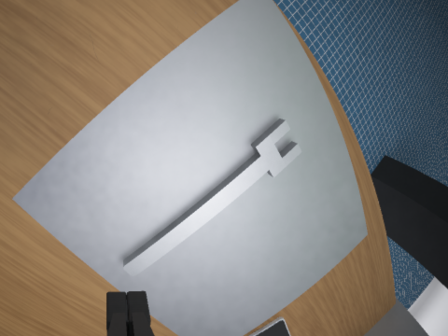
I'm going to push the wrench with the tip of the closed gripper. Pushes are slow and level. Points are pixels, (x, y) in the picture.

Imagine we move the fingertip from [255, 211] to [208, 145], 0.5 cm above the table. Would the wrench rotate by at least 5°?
Yes.

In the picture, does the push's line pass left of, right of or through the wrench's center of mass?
Right of it

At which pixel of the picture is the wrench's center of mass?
[219, 198]

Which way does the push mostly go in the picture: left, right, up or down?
up
